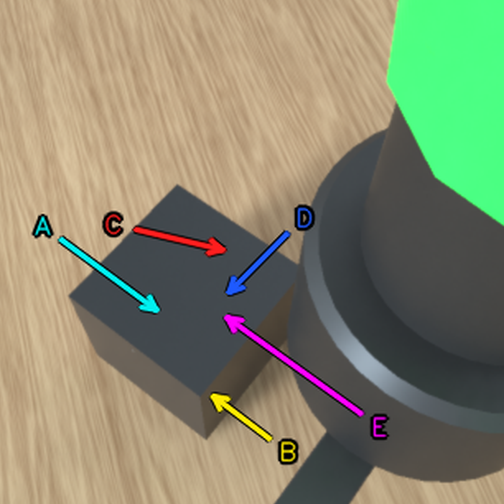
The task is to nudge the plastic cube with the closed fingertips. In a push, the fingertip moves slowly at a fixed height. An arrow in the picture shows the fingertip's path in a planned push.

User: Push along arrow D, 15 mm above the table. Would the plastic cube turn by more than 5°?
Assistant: No
